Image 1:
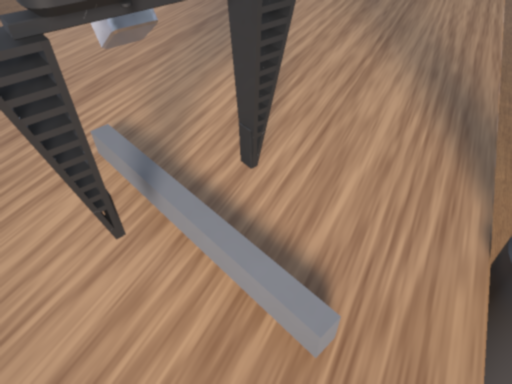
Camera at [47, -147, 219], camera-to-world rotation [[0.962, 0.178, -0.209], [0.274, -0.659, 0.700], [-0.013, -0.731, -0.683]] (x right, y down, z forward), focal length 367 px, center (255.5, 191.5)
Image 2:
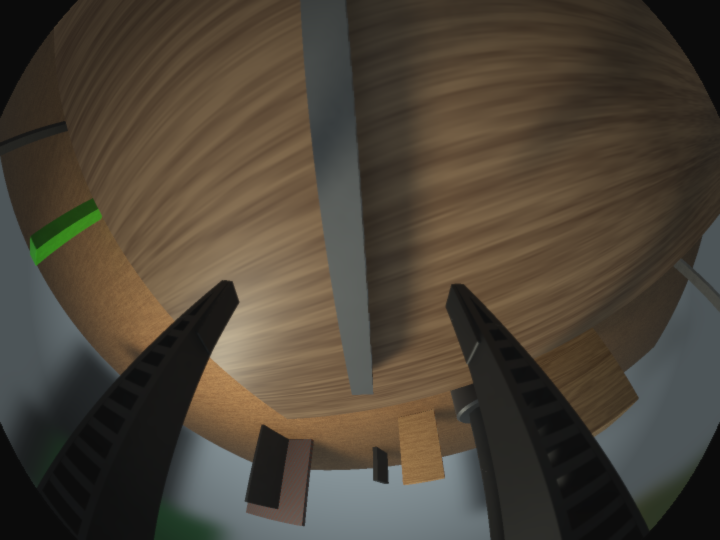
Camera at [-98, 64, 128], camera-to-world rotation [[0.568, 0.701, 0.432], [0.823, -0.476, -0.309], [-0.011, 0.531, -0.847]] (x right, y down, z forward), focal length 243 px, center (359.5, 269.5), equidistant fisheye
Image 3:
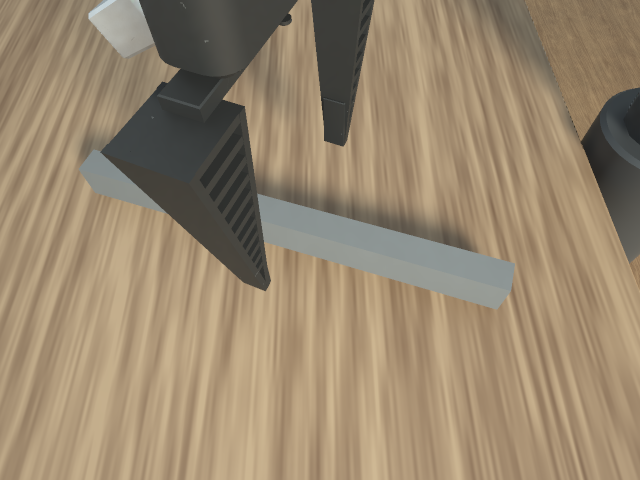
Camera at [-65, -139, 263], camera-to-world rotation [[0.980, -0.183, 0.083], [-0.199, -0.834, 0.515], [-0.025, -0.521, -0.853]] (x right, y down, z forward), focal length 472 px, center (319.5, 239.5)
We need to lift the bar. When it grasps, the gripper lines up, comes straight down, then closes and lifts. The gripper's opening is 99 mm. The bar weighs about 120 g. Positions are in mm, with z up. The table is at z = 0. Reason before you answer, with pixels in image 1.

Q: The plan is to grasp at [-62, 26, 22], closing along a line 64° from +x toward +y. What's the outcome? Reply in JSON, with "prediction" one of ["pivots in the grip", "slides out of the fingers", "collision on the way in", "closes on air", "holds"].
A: Open fingertips: [127, 245] and [228, 174]
Their height above the table: 22 mm
Way in: clear.
The fingers overlap it by 4 mm from their tips.
Width at the pads: 18 mm
Once gripped, the pads press on it about 5° from head-on.
Weight: about 120 g
Center of mass: [186, 212], 1 mm horizontally from the middle of where it's gripped
The pads can hold that.
Answer: {"prediction": "holds"}
